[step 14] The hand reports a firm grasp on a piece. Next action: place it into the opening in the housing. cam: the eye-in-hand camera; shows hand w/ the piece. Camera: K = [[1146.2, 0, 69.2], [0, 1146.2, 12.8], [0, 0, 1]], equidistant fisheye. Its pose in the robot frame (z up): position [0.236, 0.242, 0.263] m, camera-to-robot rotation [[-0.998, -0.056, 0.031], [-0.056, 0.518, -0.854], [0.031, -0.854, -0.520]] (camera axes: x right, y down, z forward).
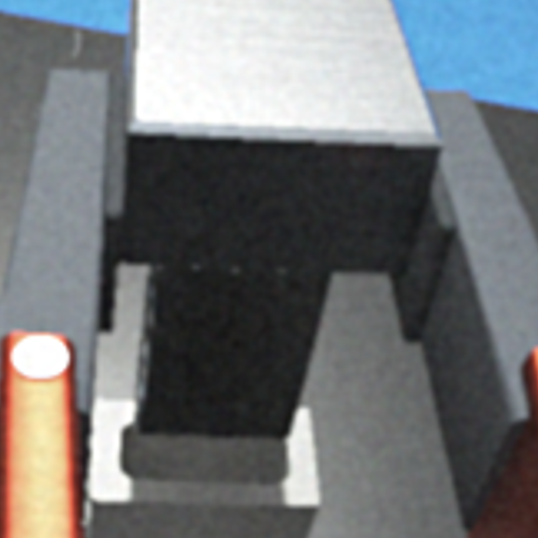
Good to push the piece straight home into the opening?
Yes. It's lined up and straight, so push it straight in.

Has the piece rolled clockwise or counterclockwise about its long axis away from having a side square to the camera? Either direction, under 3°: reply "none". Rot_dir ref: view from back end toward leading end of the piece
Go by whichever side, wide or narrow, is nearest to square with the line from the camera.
counterclockwise

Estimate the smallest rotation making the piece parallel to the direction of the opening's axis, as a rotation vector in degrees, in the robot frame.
[0, 0, 0]

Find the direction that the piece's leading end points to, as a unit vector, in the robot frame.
[0.00, 0.00, -1.00]

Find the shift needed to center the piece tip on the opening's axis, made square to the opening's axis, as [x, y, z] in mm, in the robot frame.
[-0.1, -0.8, 0.0]

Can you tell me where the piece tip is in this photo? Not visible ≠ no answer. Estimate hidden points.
(212, 416)

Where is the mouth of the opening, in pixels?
(204, 453)

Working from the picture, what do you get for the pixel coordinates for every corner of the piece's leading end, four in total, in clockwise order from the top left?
(134, 391), (287, 397), (292, 439), (133, 434)

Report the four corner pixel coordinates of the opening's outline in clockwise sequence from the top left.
(119, 420), (286, 426), (292, 484), (117, 479)

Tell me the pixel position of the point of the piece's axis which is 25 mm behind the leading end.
(232, 307)

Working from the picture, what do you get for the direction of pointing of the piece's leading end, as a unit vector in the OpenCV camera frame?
[-0.03, 0.85, 0.52]

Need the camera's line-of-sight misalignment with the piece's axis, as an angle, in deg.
39

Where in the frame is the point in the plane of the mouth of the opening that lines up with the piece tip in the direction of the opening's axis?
(204, 457)
